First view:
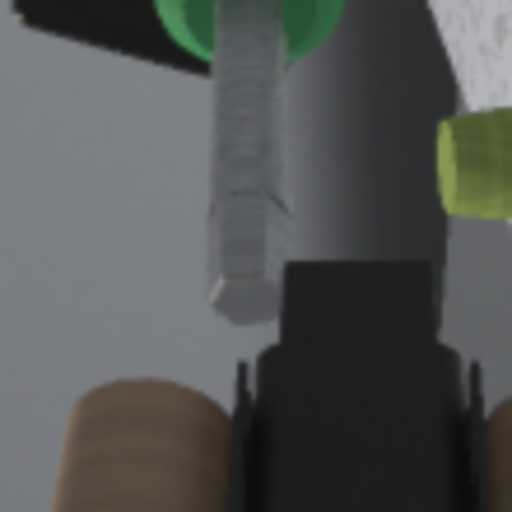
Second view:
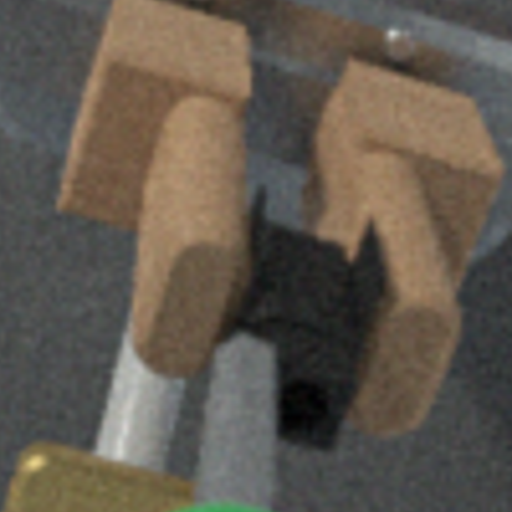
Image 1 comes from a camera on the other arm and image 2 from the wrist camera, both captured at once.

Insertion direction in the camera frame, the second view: [0.01, -0.42, 0.91]
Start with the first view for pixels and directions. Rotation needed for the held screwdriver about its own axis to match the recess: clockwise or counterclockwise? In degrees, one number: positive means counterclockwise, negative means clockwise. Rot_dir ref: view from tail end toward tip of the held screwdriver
6
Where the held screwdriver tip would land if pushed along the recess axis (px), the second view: [244, 331]
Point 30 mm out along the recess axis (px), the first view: [358, 73]
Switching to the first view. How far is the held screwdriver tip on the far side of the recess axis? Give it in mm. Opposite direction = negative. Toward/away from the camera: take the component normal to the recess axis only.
7.4
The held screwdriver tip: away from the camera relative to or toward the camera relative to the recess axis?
Away
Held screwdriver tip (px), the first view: [249, 302]
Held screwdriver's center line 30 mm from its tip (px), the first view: [249, 80]
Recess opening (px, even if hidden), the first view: [358, 305]
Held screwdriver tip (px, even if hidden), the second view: [245, 362]
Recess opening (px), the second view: [299, 406]
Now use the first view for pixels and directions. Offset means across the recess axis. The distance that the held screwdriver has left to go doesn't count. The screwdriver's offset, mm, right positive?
-8.4 mm
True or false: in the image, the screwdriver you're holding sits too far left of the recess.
True
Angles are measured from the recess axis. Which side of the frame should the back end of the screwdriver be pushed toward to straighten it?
Right
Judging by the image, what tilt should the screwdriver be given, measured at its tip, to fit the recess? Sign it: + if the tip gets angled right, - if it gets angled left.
-3°
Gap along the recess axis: 7.6 mm
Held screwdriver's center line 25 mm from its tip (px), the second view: [235, 483]
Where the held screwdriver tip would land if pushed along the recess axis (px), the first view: [243, 368]
